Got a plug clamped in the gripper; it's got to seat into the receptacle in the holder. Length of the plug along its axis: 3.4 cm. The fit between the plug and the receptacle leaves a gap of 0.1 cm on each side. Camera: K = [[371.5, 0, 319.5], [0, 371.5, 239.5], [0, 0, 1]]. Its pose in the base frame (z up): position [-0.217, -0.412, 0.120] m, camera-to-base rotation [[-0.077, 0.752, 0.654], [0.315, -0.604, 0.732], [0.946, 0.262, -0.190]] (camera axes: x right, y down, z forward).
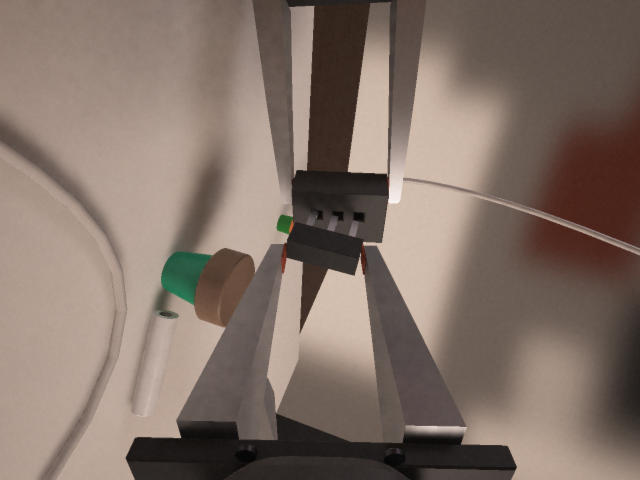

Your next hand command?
Swing the plug's back end 9° right, pivoting on its leading end. Turn it 7° counterclockwise, as seen from its back end. Shift the plug 1.7 mm right. Then slide it straight in.
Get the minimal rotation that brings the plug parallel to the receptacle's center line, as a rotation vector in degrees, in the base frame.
[-9, 0, -1]
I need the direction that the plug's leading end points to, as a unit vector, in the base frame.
[-0.02, 1.00, -0.08]
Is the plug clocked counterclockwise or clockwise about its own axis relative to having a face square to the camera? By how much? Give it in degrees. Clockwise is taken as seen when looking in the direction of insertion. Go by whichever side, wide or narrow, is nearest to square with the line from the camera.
Counterclockwise, 6°
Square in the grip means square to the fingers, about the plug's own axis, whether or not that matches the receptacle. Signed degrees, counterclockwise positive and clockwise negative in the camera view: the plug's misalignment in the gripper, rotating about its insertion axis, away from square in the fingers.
-7°
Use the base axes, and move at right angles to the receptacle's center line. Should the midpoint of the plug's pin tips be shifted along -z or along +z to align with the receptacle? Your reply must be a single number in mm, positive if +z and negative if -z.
1.7
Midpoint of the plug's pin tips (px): [335, 218]
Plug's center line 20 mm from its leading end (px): [327, 240]
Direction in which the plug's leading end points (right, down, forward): [0.24, -0.64, 0.73]
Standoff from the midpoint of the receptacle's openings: 2.8 mm
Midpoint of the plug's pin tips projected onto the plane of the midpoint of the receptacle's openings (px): [335, 215]
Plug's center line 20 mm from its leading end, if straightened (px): [333, 241]
